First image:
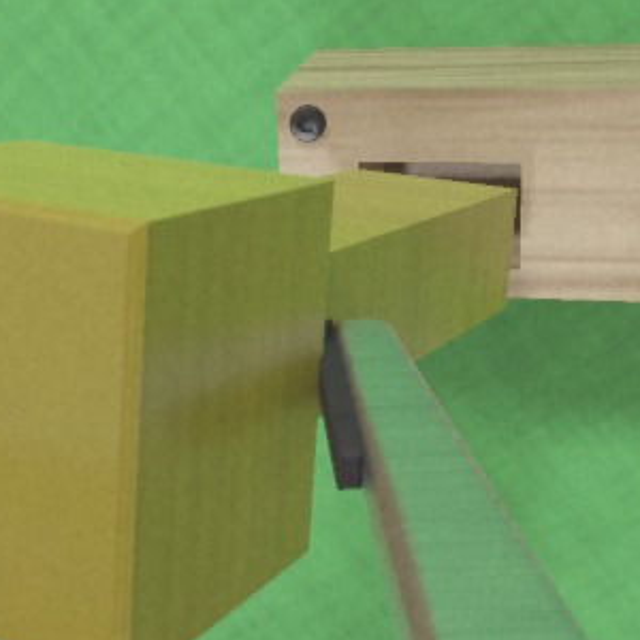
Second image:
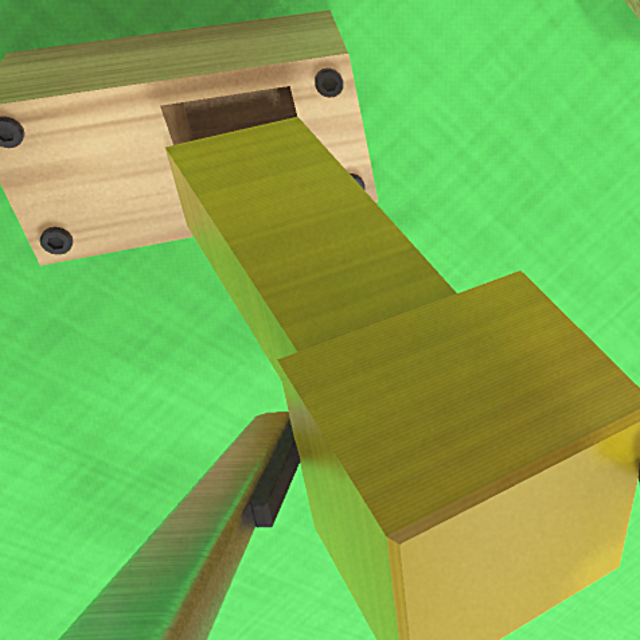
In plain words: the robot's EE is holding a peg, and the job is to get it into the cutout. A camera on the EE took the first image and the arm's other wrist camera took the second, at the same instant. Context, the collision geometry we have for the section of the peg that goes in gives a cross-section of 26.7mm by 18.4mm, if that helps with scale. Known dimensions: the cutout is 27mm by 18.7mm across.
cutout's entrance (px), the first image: [439, 215]
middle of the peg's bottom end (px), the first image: [428, 236]
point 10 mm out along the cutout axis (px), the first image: [434, 233]
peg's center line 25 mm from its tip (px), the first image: [363, 260]
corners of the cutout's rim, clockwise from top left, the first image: [358, 162], [521, 162], [520, 269], [361, 265]
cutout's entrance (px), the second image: [238, 136]
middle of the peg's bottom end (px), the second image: [242, 171]
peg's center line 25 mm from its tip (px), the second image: [288, 232]
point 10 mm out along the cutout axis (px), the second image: [238, 153]
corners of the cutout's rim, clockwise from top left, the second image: [159, 105], [290, 85], [309, 164], [187, 186]
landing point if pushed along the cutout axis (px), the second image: [241, 143]
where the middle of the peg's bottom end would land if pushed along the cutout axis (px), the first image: [437, 206]
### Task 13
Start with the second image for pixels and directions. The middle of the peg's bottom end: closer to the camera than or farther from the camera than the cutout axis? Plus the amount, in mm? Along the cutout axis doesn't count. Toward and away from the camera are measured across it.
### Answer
1.5 mm farther
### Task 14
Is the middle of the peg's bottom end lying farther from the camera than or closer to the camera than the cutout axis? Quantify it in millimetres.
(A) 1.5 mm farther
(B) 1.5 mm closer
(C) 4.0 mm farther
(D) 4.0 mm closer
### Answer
A
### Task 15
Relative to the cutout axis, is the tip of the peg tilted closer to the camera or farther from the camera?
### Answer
closer
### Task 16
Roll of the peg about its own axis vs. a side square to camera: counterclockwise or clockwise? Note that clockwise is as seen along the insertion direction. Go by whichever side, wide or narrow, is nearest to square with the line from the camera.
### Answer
clockwise
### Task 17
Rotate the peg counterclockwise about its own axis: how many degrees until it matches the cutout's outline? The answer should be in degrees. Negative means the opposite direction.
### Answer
3.3
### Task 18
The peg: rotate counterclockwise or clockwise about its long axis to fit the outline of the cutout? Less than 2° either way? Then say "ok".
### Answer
counterclockwise
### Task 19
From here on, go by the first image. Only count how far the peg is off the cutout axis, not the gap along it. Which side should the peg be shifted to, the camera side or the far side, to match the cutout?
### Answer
The far side, 1.5 mm.
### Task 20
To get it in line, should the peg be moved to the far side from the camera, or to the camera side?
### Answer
To the far side from the camera, 1.5 mm.
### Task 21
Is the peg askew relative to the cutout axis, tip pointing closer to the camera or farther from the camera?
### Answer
farther
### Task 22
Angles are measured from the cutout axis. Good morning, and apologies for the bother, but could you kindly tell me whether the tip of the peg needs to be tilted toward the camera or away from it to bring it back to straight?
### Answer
Toward
